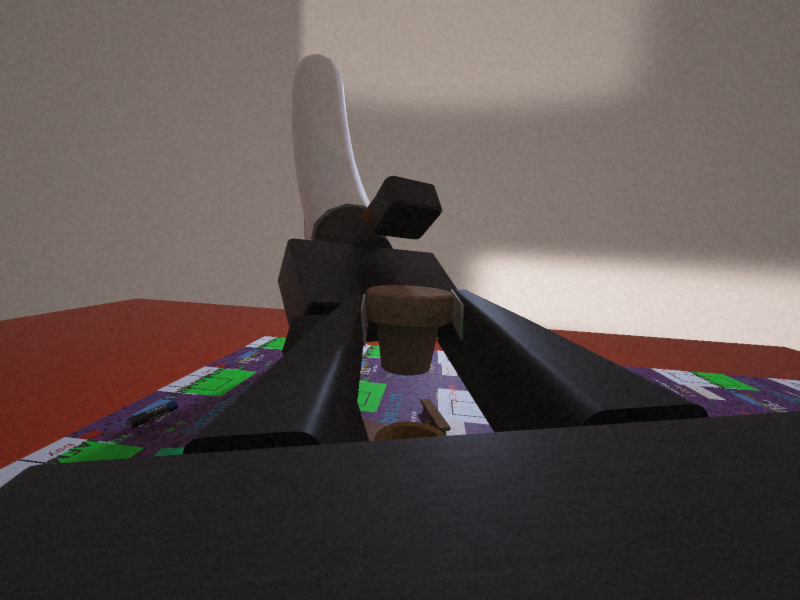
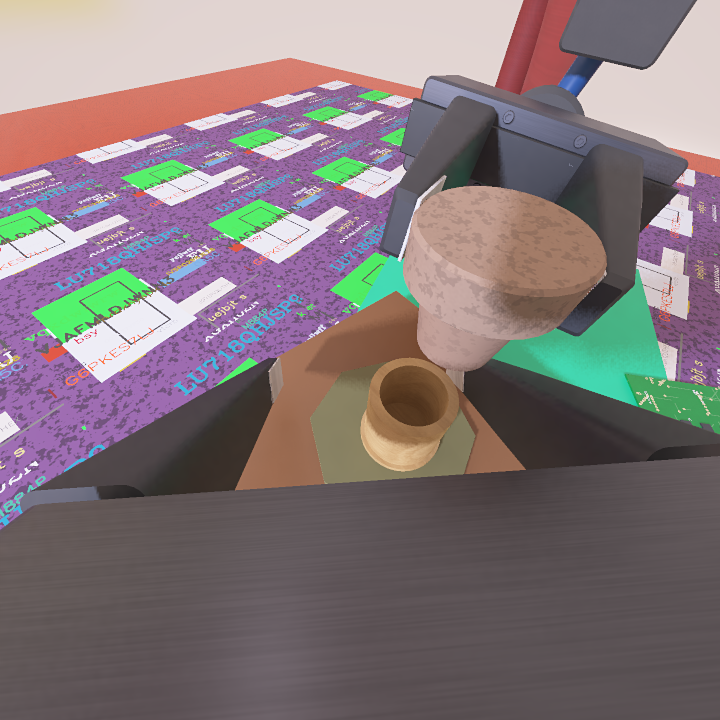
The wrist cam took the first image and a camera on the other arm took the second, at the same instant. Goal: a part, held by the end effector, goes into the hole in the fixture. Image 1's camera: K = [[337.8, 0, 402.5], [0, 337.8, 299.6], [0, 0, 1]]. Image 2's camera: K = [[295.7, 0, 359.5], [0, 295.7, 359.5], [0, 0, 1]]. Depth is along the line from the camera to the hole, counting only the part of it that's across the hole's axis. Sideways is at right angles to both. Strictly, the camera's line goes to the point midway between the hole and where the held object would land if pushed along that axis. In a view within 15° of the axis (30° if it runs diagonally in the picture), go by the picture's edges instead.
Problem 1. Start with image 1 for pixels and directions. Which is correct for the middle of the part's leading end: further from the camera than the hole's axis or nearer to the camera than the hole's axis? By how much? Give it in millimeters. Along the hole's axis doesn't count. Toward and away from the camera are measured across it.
Nearer, 0.5 mm
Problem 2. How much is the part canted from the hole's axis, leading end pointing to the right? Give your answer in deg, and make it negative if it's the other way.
0
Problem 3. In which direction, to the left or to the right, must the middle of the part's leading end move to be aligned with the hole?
Right
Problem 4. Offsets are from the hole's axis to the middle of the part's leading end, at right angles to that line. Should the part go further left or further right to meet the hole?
right
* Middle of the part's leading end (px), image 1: (405, 366)
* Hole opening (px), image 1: (412, 440)
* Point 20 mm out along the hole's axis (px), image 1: (414, 405)
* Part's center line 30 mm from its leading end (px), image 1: (408, 308)
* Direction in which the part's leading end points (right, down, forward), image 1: [-0.05, 0.99, 0.15]
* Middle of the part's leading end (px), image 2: (454, 340)
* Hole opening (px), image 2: (414, 393)
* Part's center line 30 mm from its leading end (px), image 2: (490, 262)
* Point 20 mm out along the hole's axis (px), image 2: (423, 368)
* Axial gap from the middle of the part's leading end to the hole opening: 40.8 mm
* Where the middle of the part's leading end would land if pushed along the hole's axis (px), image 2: (426, 399)
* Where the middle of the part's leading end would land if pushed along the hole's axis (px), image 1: (401, 440)
